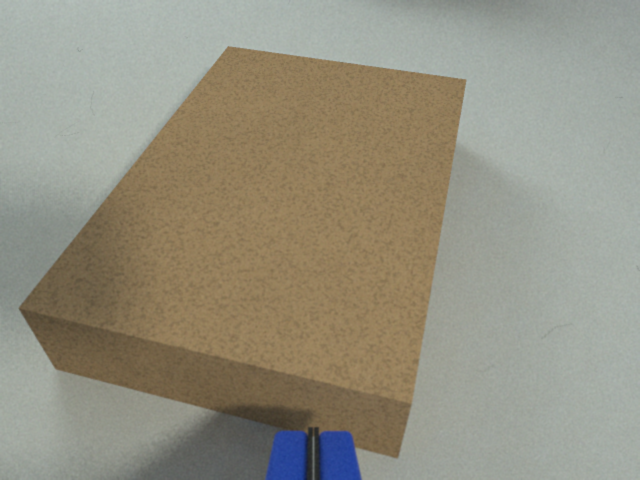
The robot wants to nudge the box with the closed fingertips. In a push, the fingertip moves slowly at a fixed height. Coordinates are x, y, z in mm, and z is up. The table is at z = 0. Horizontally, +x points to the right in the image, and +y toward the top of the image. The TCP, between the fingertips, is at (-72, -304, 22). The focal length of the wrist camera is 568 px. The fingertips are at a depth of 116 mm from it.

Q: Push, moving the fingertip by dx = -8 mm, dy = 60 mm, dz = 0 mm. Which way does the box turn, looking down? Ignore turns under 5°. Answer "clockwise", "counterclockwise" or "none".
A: none

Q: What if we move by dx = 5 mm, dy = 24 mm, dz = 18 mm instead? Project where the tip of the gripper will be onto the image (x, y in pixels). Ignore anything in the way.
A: (339, 304)

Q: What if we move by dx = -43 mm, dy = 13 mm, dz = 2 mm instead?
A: (118, 387)

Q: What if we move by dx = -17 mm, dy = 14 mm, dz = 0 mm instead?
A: (236, 388)

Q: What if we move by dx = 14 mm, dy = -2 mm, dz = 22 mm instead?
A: (395, 408)

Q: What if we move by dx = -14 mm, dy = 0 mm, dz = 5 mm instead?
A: (242, 438)
